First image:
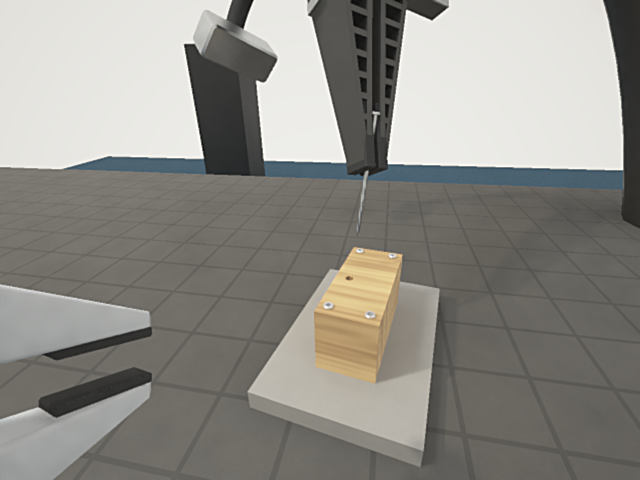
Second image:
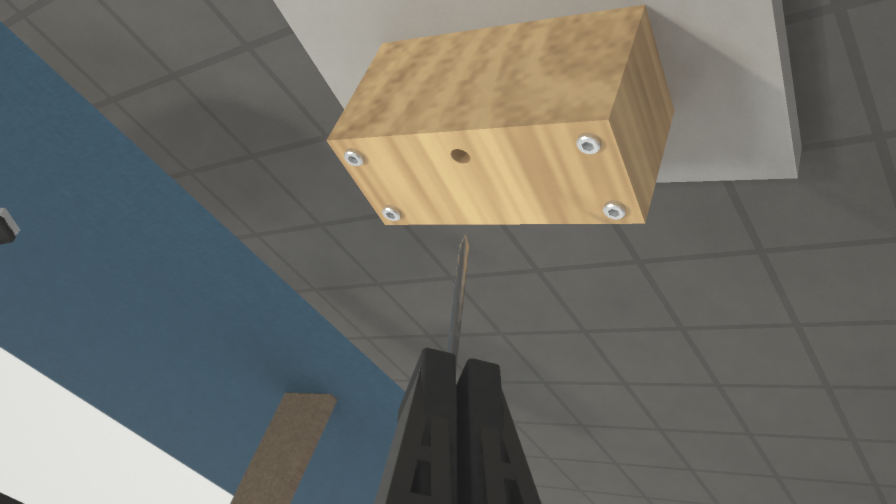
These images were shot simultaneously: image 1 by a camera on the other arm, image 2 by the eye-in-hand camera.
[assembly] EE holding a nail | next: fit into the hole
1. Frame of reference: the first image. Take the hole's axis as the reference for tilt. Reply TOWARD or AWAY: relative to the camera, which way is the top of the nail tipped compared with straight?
AWAY
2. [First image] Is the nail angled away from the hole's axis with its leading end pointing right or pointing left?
Left
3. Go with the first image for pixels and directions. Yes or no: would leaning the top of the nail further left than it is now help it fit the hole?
yes
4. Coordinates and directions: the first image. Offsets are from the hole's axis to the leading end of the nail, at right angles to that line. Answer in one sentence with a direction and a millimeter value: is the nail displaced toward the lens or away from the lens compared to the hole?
It is displaced 8 mm away from the lens.
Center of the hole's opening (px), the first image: (349, 278)
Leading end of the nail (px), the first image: (357, 236)
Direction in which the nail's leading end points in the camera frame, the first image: [-0.12, 0.96, 0.26]
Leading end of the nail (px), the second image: (465, 234)
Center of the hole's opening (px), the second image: (460, 156)
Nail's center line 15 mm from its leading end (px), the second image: (458, 294)
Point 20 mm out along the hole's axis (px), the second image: (430, 224)
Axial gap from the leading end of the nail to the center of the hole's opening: 22 mm
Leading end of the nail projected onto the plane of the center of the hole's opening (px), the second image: (496, 158)
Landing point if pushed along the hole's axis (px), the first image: (355, 270)
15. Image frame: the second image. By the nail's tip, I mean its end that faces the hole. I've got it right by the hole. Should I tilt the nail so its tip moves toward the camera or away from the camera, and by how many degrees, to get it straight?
Tip toward the camera, 6°
